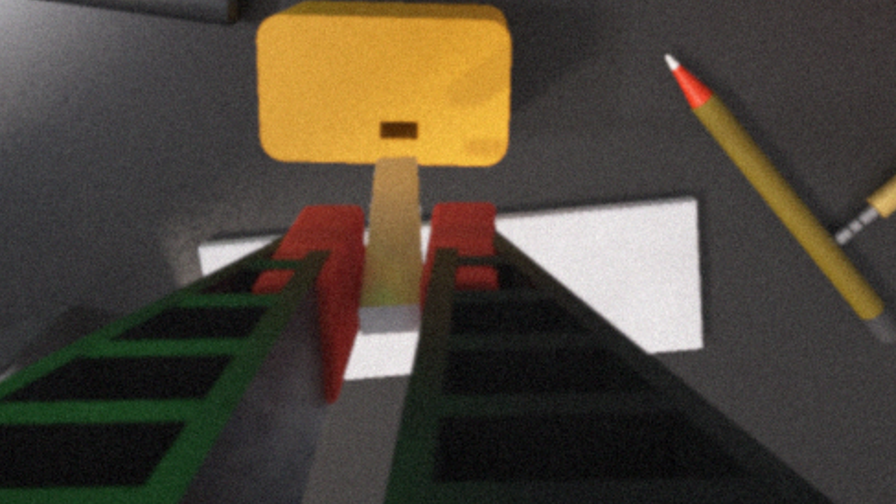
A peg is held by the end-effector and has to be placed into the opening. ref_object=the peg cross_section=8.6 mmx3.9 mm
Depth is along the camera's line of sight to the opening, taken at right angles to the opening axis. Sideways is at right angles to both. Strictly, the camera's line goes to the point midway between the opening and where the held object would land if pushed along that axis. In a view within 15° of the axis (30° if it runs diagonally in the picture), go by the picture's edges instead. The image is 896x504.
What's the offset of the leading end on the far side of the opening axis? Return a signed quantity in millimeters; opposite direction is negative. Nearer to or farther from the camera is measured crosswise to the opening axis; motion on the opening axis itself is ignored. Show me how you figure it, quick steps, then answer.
Leading end at [397, 165], opening at [399, 130]
Gap along the axis ≈ 19.8 mm
Pushed straight in, it lands at [404, 142]
Its miss has a component of 9.4 px further from the camera
Scale that way ≈ 4.08 px/mm
Offset = 9.4 / 4.08 = 2.3 mm
=> 2.3
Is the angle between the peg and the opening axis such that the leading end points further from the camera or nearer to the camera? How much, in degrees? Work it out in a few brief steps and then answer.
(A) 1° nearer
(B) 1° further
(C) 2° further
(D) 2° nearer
If it were straight, the peg would be seen about 17° from end-on
It's seen about 15° from end-on
Its back end leans 17 - 15 = 2° nearer to the camera, so its leading end points further from the camera
=> C
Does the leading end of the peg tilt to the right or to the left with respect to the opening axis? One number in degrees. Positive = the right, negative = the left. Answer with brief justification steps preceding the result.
Leading end at [397, 165]
50 mm back along its center line: [395, 247]
If it were straight, that would be at [367, 252]
The difference has a component of 24.0 px to the right
At about 6.3 px/mm, that's 24.0 / 6.3 = 3.8 mm
Its back end leans asin(3.8 / 50) = 4° that way, so its leading end points to the left
=> -4
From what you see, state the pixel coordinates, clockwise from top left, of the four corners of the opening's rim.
[380, 121], [418, 122], [418, 139], [380, 138]
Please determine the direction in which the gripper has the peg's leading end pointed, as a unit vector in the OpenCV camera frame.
[-0.08, -0.22, 0.97]
